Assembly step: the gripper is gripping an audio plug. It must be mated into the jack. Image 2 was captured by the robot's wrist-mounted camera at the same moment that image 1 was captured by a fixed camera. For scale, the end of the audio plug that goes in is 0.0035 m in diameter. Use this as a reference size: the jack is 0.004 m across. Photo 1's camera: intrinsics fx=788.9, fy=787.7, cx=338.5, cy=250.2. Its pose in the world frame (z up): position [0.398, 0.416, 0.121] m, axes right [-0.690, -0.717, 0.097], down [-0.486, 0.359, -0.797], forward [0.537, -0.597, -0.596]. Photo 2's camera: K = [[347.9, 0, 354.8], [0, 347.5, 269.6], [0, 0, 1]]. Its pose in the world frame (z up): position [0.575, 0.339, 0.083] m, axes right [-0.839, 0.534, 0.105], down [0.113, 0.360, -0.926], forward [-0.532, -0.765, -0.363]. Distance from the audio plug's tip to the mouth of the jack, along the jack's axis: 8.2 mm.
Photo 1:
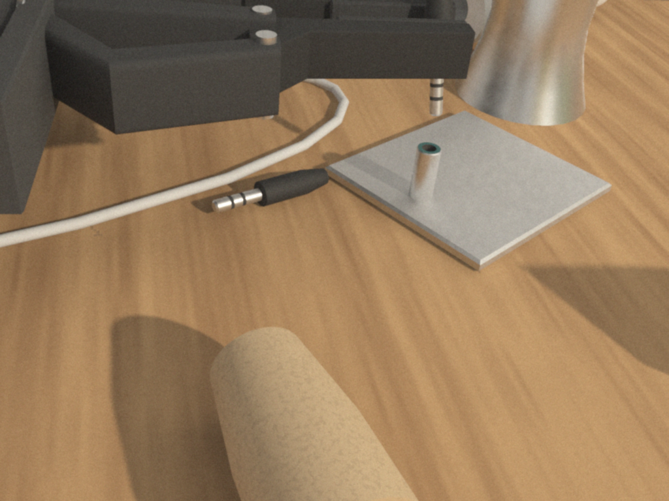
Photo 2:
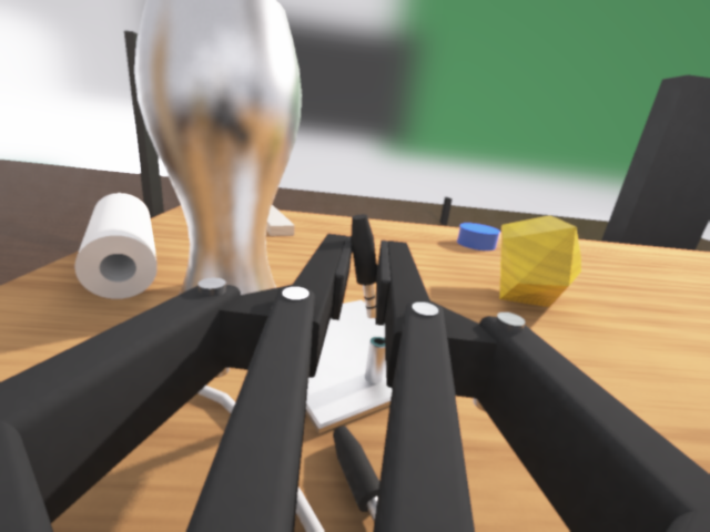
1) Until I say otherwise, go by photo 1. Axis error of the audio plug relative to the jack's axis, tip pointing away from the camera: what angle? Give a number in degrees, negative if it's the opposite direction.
-10.7

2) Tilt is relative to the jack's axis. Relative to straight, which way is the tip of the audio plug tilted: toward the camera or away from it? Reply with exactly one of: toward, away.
toward

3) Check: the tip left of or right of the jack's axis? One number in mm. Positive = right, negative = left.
0.0

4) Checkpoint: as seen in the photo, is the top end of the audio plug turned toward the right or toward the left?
left

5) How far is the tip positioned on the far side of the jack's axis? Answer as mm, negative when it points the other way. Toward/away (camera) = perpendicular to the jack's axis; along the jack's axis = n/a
+3.7

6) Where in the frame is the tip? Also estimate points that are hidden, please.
[435, 114]

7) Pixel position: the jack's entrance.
[429, 148]

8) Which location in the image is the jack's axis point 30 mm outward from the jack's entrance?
[449, 41]

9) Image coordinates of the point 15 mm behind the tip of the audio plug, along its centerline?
[437, 58]

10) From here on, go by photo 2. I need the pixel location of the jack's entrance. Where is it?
[379, 341]

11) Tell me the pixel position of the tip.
[372, 317]

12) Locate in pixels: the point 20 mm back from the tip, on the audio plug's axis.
[365, 263]

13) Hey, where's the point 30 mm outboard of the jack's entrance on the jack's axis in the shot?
[391, 258]

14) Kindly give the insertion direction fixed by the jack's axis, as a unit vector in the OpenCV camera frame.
[-0.11, 0.93, 0.36]

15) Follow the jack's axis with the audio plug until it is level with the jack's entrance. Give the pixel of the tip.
[369, 338]

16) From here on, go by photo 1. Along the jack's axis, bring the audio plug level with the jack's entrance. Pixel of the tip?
[430, 141]
